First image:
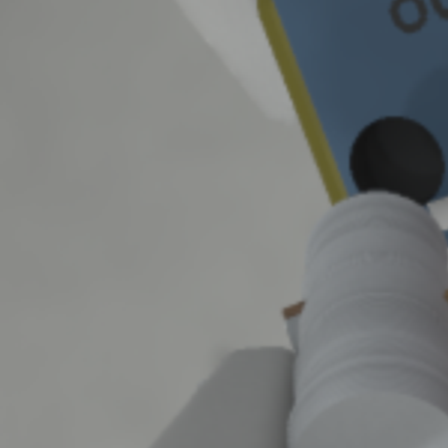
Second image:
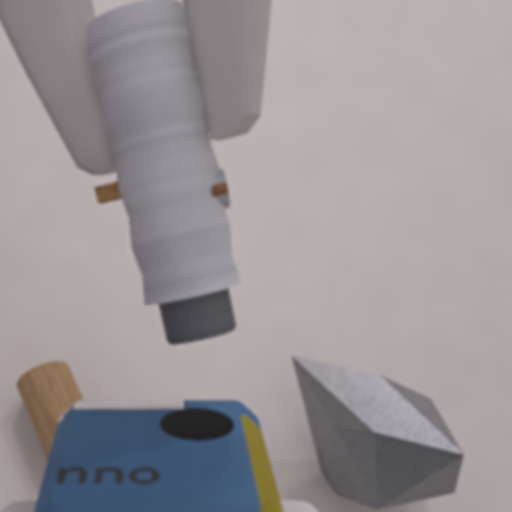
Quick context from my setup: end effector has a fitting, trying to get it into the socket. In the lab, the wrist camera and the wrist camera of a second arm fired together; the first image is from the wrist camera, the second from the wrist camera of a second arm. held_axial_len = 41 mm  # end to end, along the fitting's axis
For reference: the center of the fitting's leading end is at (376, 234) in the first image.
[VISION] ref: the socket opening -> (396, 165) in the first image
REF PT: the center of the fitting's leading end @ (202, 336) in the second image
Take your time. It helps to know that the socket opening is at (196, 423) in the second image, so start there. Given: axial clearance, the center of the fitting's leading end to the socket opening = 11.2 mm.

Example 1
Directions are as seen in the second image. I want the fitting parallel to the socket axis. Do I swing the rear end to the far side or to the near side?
Near side
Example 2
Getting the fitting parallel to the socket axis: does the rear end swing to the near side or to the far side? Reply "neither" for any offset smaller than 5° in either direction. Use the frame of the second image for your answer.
Near side
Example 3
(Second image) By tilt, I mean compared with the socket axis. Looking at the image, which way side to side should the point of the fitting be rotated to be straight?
Left
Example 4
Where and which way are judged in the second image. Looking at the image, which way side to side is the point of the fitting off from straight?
Right
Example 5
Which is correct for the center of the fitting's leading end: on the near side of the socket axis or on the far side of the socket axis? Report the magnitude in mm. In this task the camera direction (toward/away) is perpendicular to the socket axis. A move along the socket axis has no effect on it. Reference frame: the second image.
Far side, 4.6 mm
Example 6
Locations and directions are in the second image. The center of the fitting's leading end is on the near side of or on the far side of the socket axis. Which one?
Far side
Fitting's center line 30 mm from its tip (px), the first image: (380, 392)
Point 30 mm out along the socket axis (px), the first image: (299, 241)
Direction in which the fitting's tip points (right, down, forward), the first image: [0.02, -0.38, 0.92]
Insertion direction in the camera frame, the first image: [0.32, -0.24, 0.92]
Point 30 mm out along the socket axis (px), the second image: (202, 200)
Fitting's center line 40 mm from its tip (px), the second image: (135, 23)
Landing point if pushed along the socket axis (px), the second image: (199, 409)
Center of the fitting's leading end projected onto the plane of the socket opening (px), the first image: (406, 206)
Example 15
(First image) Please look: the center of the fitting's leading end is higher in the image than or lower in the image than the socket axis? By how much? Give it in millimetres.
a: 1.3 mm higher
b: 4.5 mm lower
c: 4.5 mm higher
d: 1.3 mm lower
b
